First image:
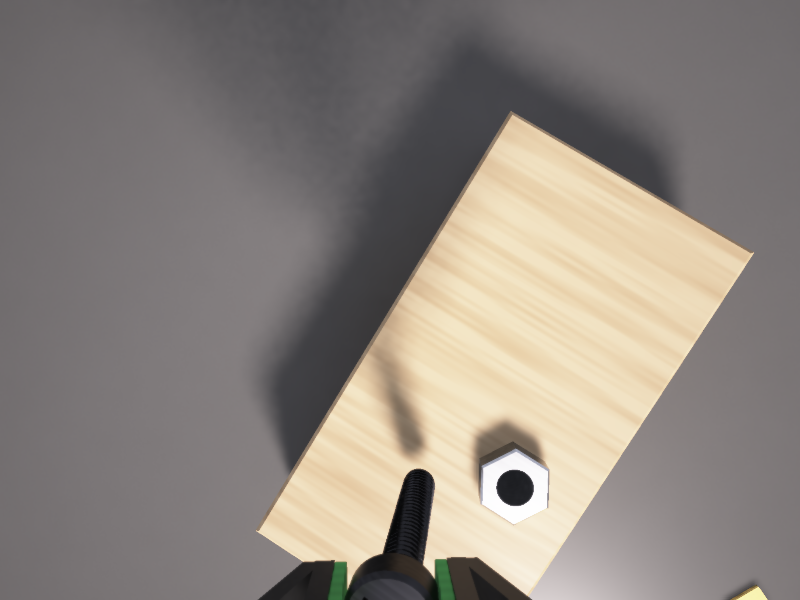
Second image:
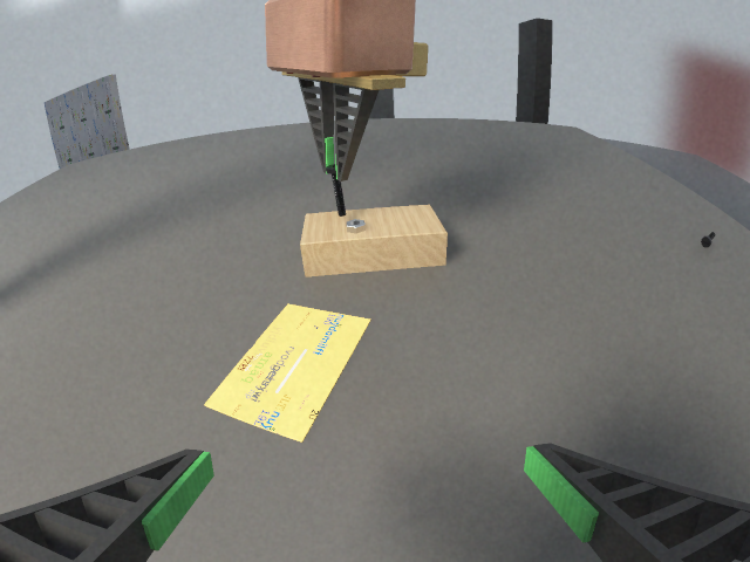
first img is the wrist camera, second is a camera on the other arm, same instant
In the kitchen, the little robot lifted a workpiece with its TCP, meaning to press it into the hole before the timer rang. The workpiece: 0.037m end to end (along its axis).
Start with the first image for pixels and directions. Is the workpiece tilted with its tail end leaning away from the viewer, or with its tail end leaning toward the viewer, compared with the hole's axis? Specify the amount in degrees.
away, 3°
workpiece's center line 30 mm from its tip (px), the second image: x=335, y=175
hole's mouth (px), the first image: x=515, y=488
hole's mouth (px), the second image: x=355, y=222
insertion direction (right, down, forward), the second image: [0.04, 0.84, 0.54]
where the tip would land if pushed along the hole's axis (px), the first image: x=419, y=482
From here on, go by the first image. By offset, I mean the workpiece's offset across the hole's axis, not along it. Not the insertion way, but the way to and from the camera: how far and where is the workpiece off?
2.7 mm too close to the camera
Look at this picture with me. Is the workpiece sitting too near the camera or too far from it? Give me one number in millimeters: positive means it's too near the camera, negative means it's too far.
+2.7 mm
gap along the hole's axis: 0.03 cm
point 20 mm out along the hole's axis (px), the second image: x=353, y=195
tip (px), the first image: x=419, y=483
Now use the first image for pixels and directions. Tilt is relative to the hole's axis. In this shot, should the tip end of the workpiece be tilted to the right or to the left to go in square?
It should be tilted to the left.
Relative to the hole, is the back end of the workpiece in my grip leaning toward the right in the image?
No
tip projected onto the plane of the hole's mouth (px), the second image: x=342, y=215
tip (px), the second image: x=342, y=215
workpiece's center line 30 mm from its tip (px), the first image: x=397, y=584
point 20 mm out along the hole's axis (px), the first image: x=534, y=542
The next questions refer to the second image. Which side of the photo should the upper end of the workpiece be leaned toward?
The right.
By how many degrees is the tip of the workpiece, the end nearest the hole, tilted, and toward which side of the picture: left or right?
4° to the right
